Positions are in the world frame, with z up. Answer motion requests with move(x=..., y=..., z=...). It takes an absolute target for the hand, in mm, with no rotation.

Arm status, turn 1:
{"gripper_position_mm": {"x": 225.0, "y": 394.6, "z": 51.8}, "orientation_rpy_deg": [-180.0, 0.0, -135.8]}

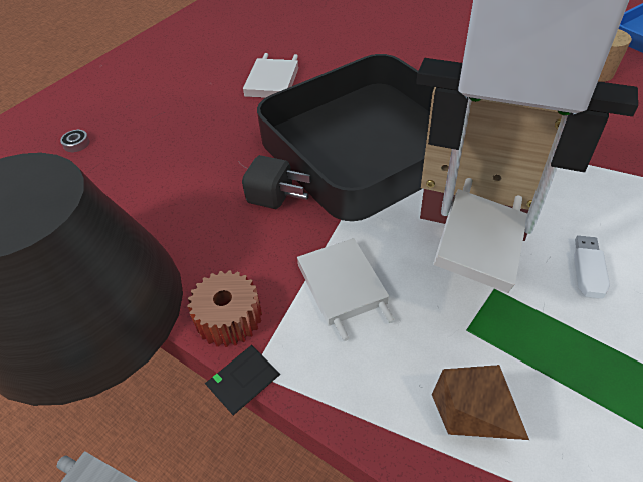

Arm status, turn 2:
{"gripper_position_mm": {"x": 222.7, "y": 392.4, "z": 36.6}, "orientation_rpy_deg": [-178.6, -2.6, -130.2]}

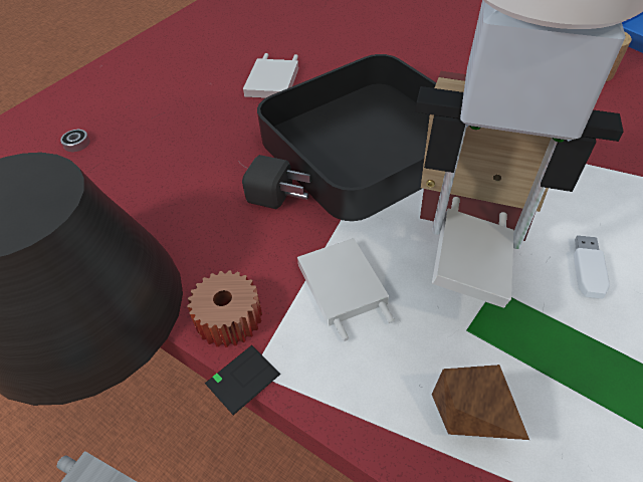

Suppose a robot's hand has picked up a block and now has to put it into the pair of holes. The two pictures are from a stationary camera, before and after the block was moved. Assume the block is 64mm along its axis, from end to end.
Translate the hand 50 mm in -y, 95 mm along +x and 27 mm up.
move(x=317.7, y=342.4, z=63.6)

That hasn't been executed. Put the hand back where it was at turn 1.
move(x=225.0, y=394.6, z=51.8)
